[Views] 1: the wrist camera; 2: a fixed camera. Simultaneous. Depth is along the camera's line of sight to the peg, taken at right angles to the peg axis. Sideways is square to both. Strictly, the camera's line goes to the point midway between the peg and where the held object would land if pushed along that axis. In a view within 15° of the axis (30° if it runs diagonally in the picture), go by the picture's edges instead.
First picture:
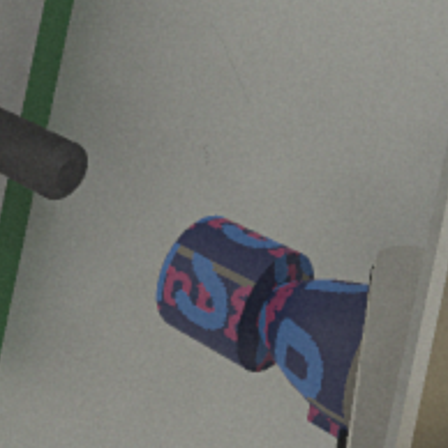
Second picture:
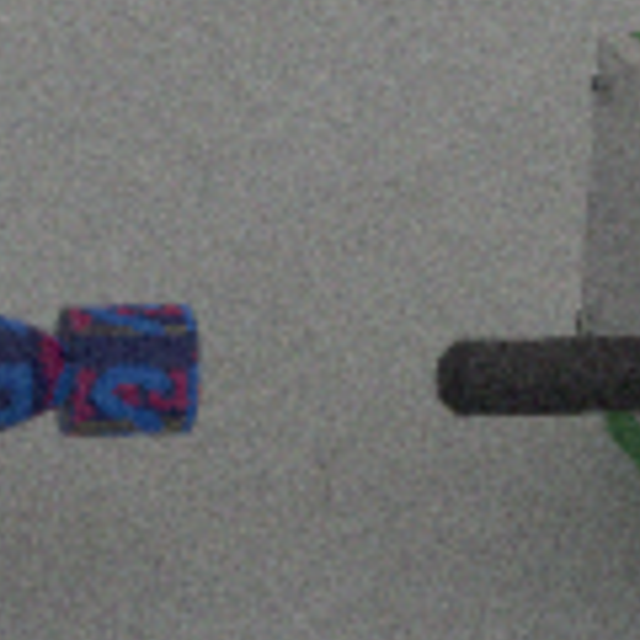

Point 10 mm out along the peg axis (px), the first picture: x=115, y=197
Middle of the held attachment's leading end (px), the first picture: x=197, y=269
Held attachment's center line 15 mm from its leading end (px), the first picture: x=284, y=314
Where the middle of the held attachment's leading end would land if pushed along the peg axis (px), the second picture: x=434, y=364
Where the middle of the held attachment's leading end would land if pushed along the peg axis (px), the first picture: x=62, y=198

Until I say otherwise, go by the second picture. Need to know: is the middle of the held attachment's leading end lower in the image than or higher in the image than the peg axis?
Higher

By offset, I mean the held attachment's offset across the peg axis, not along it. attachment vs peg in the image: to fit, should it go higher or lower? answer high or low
low
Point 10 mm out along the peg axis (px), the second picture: x=354, y=380
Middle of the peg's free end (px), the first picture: x=71, y=175
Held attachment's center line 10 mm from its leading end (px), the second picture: x=99, y=371
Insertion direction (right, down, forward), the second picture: [0.92, 0.02, 0.39]
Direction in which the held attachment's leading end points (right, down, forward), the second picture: [0.92, 0.02, 0.40]
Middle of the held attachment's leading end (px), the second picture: x=188, y=369

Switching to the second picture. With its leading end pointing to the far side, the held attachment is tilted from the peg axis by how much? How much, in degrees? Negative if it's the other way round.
1
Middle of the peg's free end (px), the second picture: x=440, y=378

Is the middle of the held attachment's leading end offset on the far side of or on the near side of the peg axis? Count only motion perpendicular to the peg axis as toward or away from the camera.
Far side

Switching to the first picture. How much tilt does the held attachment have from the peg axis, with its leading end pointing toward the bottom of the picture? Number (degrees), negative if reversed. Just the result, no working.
1
